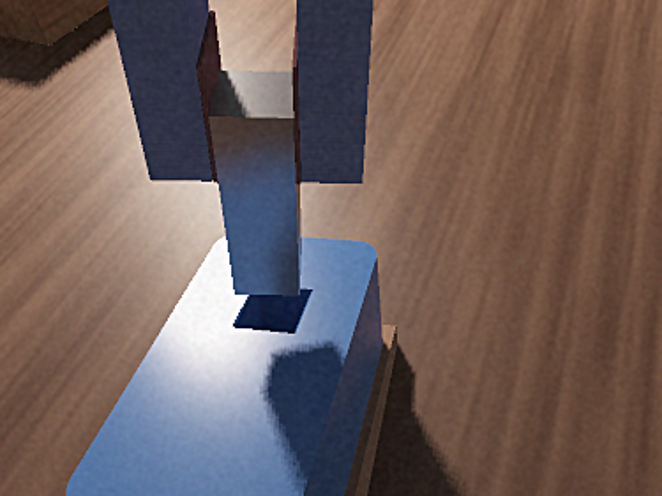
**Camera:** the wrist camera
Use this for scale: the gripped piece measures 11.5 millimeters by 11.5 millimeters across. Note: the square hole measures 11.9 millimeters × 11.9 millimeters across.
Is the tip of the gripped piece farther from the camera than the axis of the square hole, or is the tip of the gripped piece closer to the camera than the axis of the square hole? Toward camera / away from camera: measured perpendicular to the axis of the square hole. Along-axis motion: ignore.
Closer
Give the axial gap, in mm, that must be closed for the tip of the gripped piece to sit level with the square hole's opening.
11 mm
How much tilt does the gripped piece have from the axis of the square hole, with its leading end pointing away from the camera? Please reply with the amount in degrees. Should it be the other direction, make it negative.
10
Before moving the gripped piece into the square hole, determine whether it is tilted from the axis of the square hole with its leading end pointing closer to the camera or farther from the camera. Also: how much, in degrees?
Farther, 10 deg
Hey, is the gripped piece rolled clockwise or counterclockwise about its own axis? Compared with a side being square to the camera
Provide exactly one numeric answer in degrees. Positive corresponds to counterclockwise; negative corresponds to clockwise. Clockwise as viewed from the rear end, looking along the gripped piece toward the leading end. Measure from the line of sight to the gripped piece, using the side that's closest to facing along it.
-7
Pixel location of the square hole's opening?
(273, 308)
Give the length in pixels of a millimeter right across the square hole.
5.2
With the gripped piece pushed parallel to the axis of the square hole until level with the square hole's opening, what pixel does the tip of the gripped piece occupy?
(277, 313)
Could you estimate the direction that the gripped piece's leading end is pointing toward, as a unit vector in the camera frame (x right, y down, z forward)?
[-0.04, 0.68, 0.73]
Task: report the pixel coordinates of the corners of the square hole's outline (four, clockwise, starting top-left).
(254, 285), (310, 290), (294, 332), (233, 326)
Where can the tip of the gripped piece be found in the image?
(269, 270)
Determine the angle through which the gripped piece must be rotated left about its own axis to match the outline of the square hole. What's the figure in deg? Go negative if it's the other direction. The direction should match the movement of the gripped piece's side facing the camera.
13
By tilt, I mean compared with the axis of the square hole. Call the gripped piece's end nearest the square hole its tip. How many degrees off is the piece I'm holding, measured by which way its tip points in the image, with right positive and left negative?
-4°
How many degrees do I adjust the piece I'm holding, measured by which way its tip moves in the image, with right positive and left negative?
4°
